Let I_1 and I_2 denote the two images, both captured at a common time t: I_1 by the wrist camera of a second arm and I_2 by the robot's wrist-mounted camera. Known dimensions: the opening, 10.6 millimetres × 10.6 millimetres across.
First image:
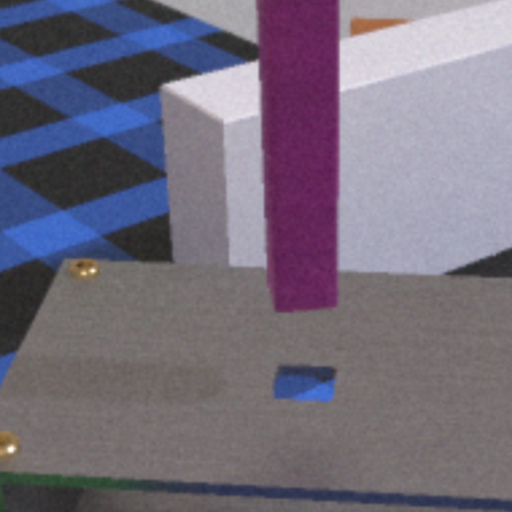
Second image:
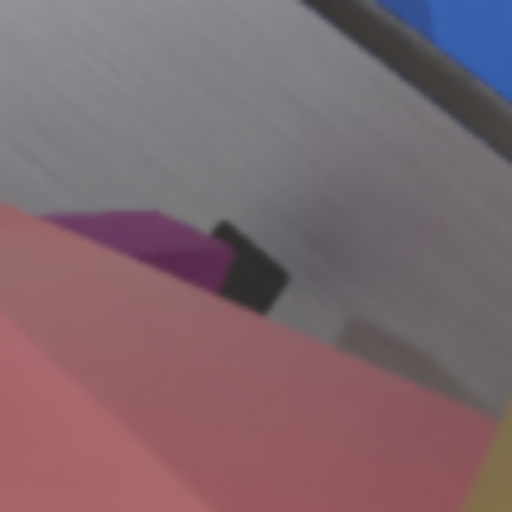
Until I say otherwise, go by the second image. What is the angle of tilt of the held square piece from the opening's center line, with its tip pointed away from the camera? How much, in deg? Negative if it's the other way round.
2

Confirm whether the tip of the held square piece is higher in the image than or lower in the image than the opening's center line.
Higher

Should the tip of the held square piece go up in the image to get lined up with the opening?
No

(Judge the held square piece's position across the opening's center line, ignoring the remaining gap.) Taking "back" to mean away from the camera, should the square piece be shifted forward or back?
back

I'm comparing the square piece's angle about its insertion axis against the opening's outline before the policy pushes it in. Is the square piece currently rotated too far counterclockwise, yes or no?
Yes.

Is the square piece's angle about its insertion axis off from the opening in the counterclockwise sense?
Yes.
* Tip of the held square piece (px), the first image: [302, 293]
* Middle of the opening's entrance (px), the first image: [304, 382]
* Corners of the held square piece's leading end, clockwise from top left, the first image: [266, 280], [328, 274], [339, 307], [275, 313]
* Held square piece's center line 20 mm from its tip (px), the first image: [300, 179]
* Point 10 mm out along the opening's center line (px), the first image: [304, 333]
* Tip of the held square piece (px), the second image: [173, 275]
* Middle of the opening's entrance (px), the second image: [230, 284]
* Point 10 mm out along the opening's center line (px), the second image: [193, 292]
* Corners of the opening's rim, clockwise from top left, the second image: [221, 215], [293, 276], [238, 353], [168, 292]
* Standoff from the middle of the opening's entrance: 19.4 mm
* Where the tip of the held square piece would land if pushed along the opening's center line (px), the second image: [246, 262]
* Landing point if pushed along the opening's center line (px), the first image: [302, 392]
